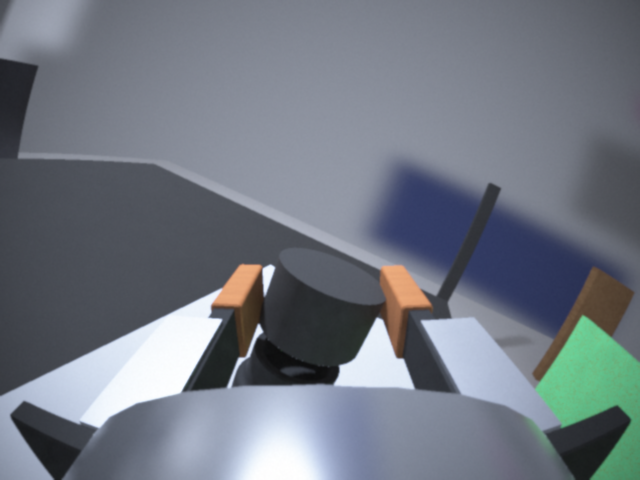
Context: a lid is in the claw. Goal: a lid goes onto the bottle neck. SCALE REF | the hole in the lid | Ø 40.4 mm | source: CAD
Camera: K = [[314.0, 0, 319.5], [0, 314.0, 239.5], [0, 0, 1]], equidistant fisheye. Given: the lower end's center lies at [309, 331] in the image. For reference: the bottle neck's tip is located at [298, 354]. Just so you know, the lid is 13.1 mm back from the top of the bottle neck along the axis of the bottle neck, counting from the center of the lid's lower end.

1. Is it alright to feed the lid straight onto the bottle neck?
Yes. It's lined up and straight, so push it straight on.
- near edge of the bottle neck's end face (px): [287, 379]
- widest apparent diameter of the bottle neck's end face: 87 px
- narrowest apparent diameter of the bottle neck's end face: 49 px
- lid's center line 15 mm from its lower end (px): [322, 300]
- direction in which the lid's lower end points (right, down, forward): [-0.35, 0.90, 0.24]
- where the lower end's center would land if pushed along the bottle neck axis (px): [298, 354]
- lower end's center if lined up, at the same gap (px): [309, 330]
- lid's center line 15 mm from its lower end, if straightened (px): [323, 300]
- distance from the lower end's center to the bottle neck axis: 0.2 mm
